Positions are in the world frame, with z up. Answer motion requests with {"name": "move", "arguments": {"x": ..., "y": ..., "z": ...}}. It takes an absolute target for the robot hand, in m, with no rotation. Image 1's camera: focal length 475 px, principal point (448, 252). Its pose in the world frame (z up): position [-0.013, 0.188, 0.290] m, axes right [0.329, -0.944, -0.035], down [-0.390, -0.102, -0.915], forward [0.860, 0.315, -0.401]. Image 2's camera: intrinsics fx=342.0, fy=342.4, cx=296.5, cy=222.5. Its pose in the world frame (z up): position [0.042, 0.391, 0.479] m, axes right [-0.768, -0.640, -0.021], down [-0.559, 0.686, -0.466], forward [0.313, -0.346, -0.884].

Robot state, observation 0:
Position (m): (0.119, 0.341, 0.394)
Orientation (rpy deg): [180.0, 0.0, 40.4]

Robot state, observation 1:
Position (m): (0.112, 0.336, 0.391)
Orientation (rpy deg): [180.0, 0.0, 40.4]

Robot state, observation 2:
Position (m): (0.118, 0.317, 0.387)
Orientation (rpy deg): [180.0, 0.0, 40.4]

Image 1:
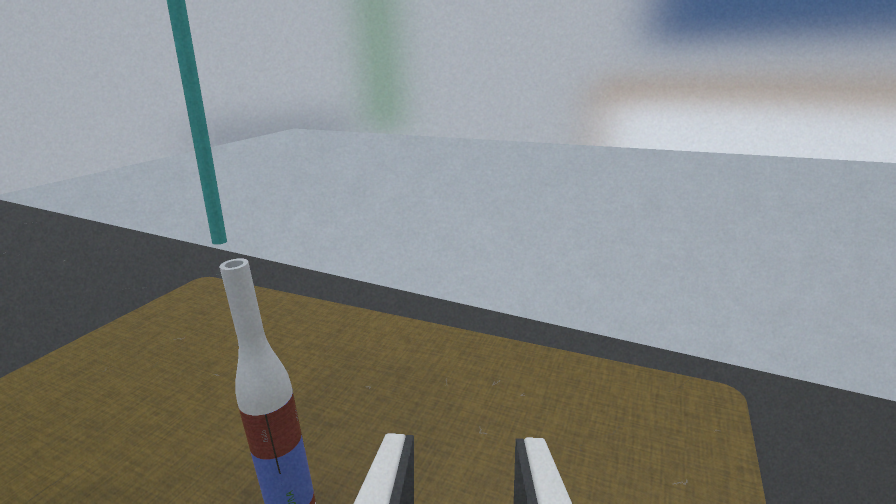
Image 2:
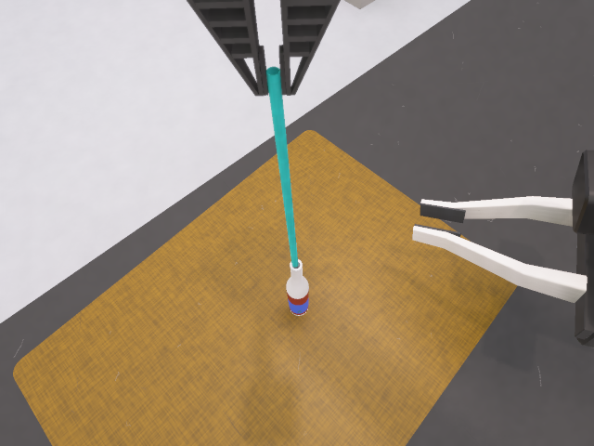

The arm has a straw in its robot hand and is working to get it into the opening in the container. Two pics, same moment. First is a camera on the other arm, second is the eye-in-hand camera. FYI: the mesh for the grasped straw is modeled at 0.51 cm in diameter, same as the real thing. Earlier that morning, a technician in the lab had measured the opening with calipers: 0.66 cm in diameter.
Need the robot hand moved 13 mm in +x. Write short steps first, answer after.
Now at (0.118, 0.317, 0.387)
Move by (0.013, 0.000, 0.000)
x: 0.118 + 0.013 = 0.131
y: 0.317 + 0.000 = 0.317
z: 0.387 + 0.000 = 0.387
So: {"name": "move", "arguments": {"x": 0.131, "y": 0.317, "z": 0.387}}
